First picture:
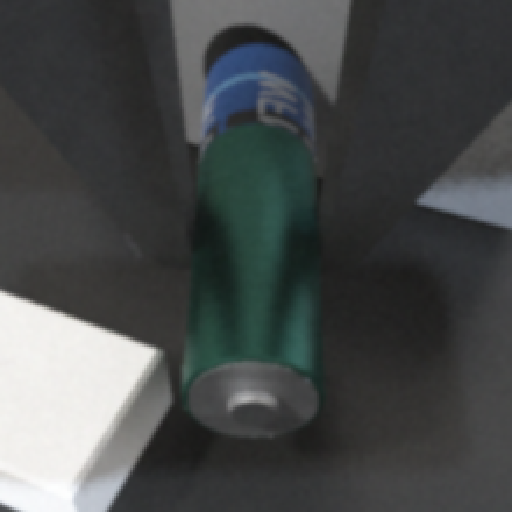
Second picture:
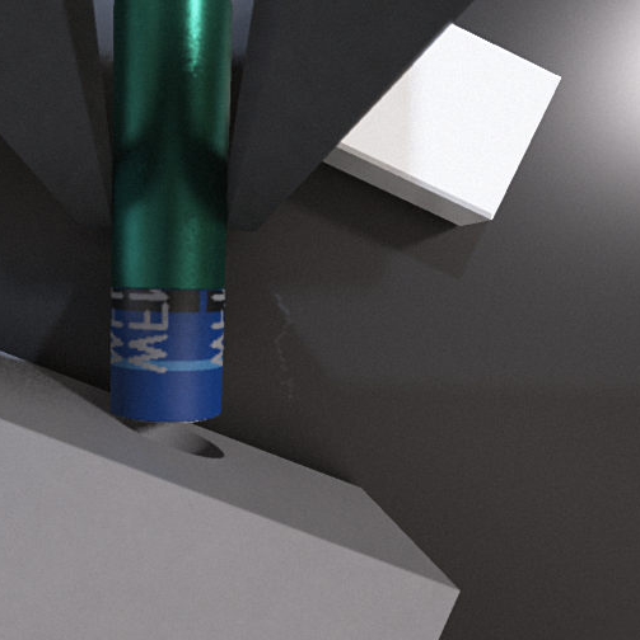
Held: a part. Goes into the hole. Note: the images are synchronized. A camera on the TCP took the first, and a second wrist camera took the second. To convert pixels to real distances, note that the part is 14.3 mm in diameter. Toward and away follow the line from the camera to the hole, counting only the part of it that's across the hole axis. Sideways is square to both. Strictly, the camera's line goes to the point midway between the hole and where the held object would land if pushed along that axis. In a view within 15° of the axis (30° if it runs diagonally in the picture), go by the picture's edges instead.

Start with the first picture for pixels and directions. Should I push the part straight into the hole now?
Not yet. Swing the part's rear end 17 degrees to the left and 10 degrees away from the viewer, pivoting on its tip. Move the part 1.1 mm to the left. Then guide it straight in.
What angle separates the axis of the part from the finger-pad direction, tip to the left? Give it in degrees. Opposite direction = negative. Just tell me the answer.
0
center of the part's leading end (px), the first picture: (258, 93)
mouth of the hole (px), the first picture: (256, 80)
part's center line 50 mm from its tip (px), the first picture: (253, 403)
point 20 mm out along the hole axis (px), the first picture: (198, 174)
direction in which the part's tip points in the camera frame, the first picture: [0.01, -0.84, 0.54]
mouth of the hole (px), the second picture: (168, 432)
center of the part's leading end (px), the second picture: (165, 412)
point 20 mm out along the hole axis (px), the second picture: (225, 288)
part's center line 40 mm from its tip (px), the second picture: (171, 90)
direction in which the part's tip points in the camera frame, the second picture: [-0.02, 0.99, 0.13]
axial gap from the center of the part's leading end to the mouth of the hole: 2.4 mm
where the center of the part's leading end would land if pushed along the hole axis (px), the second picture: (159, 429)
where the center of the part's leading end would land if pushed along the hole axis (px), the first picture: (265, 83)
